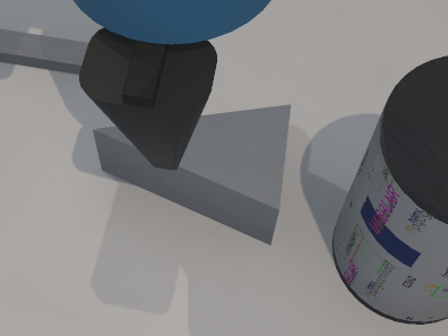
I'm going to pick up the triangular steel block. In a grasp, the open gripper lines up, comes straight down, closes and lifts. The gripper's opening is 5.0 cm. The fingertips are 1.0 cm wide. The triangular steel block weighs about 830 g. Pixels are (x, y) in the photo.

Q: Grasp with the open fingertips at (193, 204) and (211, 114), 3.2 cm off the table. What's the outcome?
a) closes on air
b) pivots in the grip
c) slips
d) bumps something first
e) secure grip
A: e
